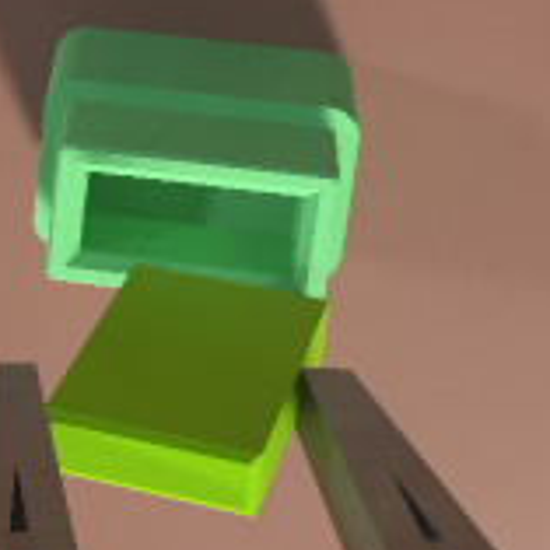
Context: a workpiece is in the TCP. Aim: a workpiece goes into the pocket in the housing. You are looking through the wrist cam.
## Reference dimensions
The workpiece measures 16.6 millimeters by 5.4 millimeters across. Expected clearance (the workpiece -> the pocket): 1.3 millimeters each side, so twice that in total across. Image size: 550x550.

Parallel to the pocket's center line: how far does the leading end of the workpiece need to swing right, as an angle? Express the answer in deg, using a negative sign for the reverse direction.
-12
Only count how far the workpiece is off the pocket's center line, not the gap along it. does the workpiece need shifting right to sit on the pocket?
no
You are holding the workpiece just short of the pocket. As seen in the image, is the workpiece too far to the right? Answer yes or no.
Yes
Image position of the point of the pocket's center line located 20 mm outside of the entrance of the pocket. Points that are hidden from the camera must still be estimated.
(183, 331)
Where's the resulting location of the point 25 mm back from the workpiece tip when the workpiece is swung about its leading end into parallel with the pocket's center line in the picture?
(226, 454)
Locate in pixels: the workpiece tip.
(229, 306)
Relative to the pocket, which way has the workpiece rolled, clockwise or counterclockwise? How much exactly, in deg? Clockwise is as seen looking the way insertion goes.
counterclockwise, 1°
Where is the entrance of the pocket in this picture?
(189, 229)
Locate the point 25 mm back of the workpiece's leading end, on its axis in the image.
(159, 440)
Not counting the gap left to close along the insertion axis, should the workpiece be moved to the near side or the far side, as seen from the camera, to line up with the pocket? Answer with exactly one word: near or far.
near
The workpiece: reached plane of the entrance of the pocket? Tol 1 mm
no
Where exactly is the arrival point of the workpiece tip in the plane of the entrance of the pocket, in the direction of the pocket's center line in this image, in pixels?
(230, 258)
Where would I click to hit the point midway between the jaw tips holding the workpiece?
(165, 395)
